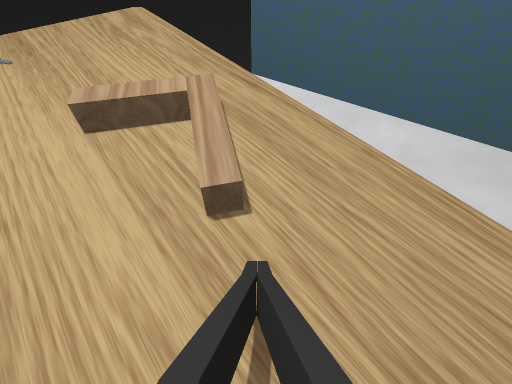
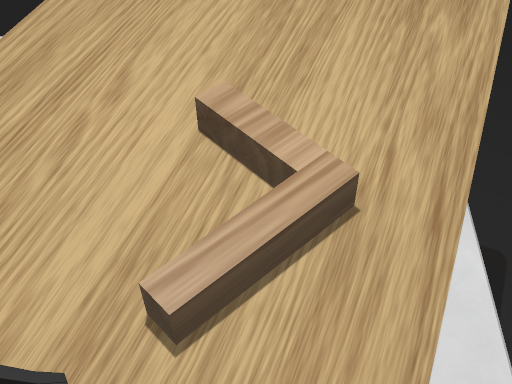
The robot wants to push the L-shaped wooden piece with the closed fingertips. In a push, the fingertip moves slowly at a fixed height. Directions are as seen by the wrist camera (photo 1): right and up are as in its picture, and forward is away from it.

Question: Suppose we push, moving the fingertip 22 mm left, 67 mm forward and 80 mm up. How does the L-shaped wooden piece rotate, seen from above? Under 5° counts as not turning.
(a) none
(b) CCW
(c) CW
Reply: b

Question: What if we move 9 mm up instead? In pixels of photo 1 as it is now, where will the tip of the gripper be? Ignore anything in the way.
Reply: (256, 263)
